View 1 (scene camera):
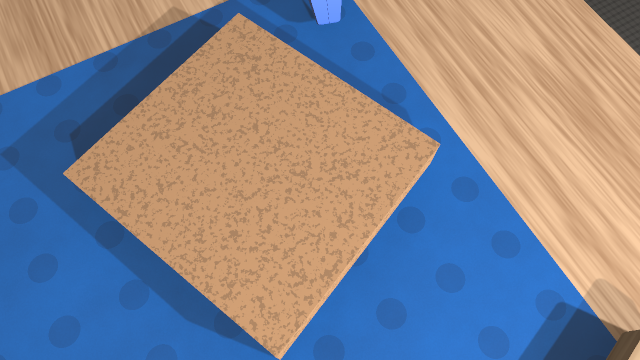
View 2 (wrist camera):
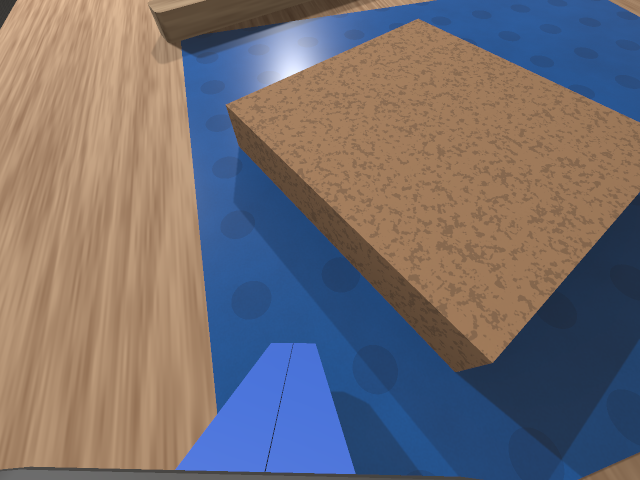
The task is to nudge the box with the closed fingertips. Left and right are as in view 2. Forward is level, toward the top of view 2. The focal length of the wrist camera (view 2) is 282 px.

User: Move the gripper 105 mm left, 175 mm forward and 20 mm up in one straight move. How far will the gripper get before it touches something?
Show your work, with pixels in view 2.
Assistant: Path of the gripper's tip: (293, 348) to (130, 35)
Height above the table: 9 mm to 29 mm
Nothing is in the way.
Answer: All the way
